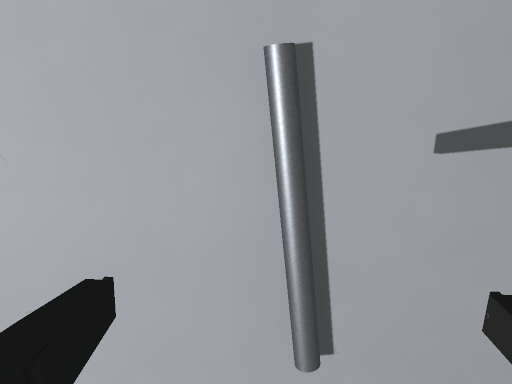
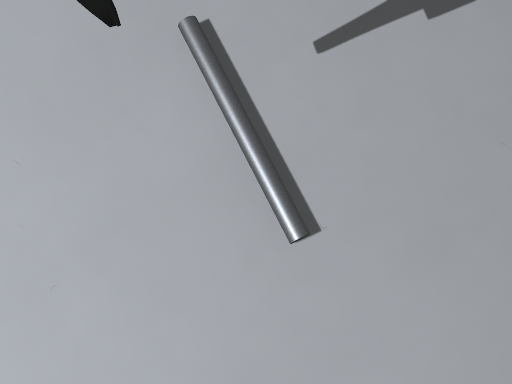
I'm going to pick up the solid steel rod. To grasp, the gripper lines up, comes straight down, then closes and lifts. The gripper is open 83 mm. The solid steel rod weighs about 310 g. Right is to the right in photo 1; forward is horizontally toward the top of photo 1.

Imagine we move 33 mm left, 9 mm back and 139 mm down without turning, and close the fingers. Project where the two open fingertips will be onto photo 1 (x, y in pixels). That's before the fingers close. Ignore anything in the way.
(146, 186) and (291, 191)

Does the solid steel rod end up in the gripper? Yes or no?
No
